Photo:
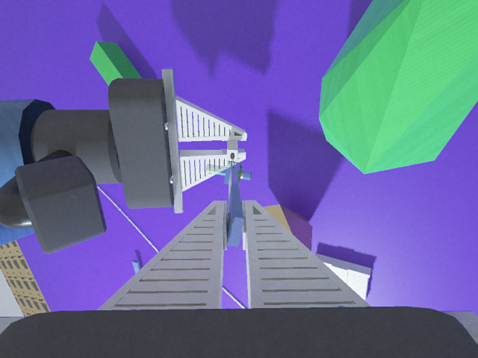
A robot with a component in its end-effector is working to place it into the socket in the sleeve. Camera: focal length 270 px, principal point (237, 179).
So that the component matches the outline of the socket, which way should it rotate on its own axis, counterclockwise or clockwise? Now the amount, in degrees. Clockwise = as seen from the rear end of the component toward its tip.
Can't tell exactly from this view: probably between 4 degrees clockwise and 35 degrees counterclockwise. I'd look again from closer, or from another side.

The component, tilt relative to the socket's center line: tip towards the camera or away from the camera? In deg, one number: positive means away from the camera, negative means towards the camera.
6

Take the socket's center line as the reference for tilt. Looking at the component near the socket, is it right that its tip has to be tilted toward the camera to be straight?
Yes

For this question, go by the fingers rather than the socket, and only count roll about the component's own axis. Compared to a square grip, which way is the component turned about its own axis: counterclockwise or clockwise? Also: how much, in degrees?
Can't tell exactly from this view: probably between 31 degrees clockwise and 8 degrees counterclockwise. I'd look again from closer, or from another side.

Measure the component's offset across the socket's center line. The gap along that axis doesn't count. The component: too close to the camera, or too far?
Too close

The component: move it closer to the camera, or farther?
Farther

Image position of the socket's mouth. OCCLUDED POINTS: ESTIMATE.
(232, 155)

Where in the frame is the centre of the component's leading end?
(232, 163)

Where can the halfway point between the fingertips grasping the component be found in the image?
(234, 208)

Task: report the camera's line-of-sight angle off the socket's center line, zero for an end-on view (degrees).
22

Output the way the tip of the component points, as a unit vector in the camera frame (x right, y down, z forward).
[-0.03, -0.36, 0.93]

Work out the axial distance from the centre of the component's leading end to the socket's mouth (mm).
17.6

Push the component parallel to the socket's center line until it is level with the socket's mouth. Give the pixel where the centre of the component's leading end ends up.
(232, 151)

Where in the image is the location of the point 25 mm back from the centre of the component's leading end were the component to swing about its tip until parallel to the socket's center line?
(232, 185)
